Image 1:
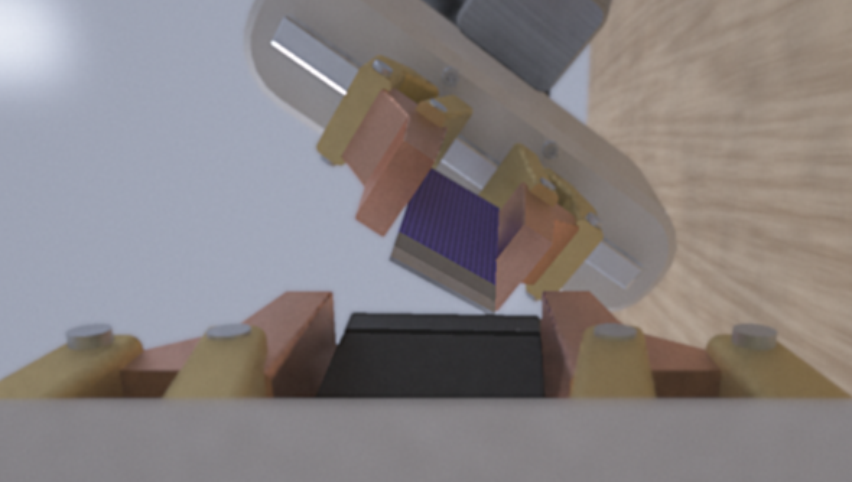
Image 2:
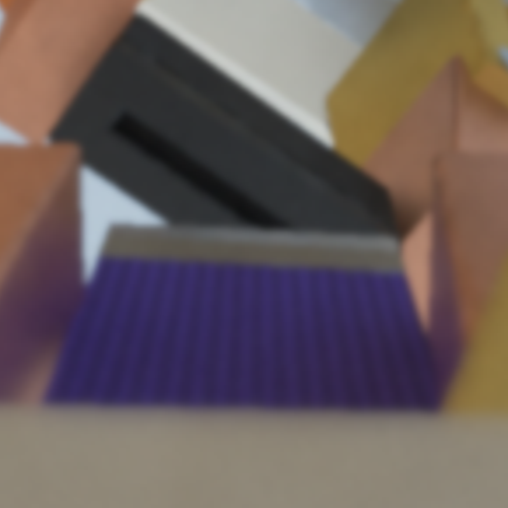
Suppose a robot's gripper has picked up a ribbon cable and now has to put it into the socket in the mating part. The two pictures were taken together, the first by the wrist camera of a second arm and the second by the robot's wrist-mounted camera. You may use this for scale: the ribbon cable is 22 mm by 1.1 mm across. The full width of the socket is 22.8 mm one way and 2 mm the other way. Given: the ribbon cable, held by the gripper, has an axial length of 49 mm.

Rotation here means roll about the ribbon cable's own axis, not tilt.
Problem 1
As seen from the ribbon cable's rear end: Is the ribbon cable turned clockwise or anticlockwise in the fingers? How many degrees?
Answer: Clockwise, 2.9°
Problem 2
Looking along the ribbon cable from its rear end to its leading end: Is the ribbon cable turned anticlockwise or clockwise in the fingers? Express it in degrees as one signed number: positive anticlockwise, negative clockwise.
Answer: -2.9
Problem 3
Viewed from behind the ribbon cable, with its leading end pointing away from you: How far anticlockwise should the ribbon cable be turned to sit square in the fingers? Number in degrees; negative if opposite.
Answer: 2.9
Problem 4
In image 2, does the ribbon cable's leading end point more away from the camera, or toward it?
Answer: Away
